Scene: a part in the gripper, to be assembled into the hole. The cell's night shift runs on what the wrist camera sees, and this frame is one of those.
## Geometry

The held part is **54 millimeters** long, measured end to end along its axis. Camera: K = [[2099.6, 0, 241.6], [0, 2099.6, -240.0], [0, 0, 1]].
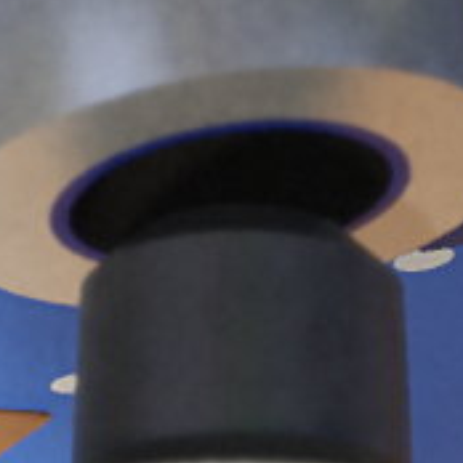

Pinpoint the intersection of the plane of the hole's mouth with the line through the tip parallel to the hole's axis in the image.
(234, 201)

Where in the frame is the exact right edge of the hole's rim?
(393, 174)

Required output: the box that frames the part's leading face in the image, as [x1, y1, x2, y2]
[130, 204, 353, 292]

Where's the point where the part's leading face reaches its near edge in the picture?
(235, 204)

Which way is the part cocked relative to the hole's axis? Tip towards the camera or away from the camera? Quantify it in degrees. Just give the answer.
away, 2°

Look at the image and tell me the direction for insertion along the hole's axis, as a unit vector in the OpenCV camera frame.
[-0.14, -0.82, 0.56]

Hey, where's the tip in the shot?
(242, 250)

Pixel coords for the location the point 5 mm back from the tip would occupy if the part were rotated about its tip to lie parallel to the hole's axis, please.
(256, 347)

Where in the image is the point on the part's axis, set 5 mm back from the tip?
(242, 348)

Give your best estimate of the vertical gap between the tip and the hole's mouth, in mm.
2.6 mm

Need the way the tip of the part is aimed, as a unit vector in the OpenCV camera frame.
[0.00, -0.81, 0.58]

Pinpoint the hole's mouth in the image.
(231, 199)

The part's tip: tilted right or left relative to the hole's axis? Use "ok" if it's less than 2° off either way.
right

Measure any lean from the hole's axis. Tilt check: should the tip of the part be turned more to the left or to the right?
left

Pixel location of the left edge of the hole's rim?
(68, 225)
